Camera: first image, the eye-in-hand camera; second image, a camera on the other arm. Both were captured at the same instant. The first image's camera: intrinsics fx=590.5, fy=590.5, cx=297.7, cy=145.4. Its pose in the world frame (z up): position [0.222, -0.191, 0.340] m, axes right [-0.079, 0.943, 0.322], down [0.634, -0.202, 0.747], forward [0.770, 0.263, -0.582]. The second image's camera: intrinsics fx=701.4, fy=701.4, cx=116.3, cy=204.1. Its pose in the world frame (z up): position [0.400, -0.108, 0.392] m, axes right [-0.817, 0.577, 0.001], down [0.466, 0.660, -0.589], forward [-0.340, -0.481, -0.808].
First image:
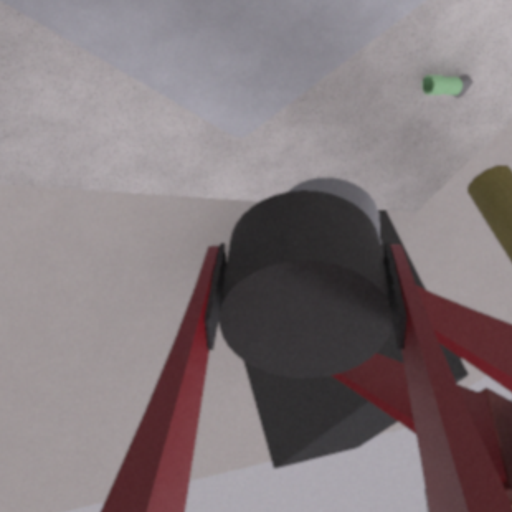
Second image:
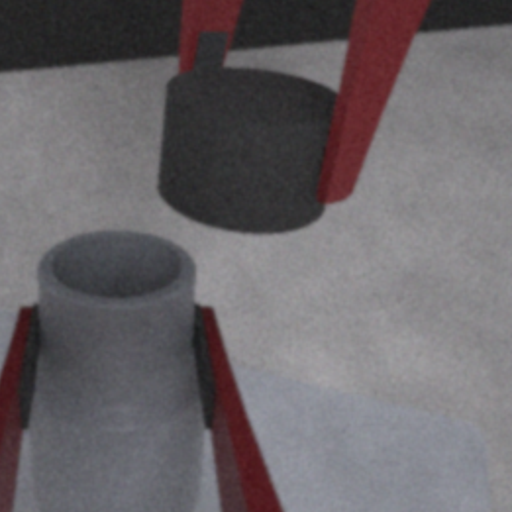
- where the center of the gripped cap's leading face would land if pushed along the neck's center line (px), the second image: [239, 206]
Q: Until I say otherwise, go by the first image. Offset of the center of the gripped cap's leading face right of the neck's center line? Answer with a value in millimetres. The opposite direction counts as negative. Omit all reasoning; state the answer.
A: -5
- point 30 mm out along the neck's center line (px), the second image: [116, 84]
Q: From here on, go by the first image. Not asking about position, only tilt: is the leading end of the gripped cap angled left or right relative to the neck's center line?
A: left
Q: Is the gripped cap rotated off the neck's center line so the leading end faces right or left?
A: left
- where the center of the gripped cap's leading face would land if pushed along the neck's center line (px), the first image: [305, 240]
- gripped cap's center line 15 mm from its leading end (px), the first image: [305, 302]
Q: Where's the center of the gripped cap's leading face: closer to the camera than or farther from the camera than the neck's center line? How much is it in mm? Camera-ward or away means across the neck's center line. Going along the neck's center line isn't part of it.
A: 33 mm closer
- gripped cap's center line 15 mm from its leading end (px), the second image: [251, 120]
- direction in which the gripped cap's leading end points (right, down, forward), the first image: [0.00, -0.55, 0.84]
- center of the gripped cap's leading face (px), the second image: [240, 193]
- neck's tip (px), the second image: [116, 263]
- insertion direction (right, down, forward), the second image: [0.00, 0.91, 0.41]
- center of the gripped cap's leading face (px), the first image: [304, 248]
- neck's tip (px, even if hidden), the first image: [320, 340]
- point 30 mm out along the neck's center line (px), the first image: [312, 460]
